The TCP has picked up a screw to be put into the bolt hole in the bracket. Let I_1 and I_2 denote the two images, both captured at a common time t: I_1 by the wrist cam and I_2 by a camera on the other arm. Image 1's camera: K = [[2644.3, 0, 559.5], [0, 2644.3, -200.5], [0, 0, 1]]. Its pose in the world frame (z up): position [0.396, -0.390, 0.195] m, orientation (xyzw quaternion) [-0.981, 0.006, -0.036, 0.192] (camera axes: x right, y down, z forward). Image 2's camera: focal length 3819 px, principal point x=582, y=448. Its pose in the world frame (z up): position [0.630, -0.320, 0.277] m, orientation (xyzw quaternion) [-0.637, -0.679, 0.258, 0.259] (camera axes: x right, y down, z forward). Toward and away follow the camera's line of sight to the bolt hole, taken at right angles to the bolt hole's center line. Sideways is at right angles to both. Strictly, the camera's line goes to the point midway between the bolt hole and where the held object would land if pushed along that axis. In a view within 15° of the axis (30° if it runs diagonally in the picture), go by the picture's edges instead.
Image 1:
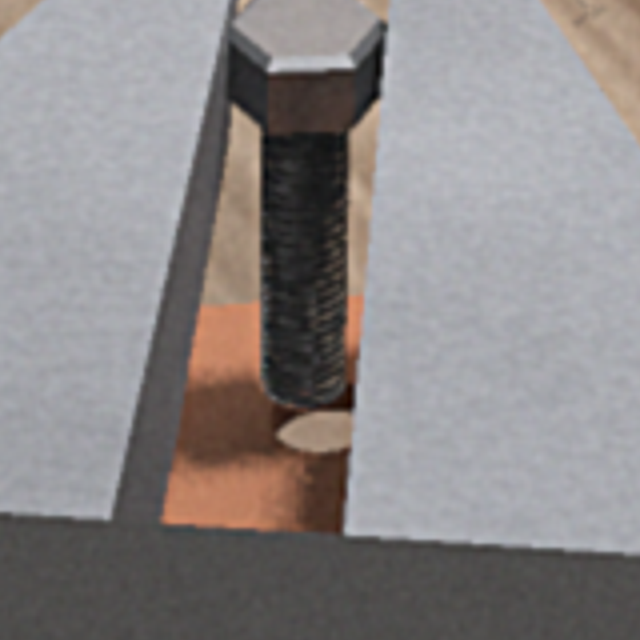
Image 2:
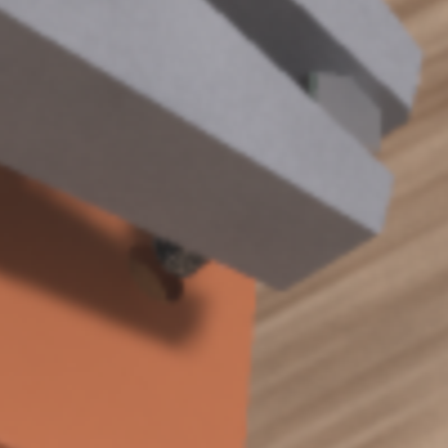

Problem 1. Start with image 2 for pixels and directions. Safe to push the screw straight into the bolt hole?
Not yet. Tilt the screw's back end 3° away from the camera, pivoting on its tip. Move the screw 1.2 mm towards the camera. Then guide it straight in.
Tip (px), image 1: x=303, y=383
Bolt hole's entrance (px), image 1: x=324, y=414
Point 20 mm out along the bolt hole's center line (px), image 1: x=307, y=123
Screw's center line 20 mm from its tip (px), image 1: x=305, y=89
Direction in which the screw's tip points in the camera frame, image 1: [-0.05, 0.89, 0.46]
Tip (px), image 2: x=174, y=254
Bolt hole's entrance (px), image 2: x=155, y=273
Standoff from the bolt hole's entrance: 2.0 mm
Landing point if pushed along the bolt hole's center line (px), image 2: x=160, y=267
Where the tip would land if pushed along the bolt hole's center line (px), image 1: x=305, y=411
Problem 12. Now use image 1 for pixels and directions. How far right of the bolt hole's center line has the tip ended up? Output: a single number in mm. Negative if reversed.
-1.1
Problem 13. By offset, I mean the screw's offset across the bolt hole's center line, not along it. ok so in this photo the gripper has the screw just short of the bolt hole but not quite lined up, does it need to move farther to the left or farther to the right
farther to the right
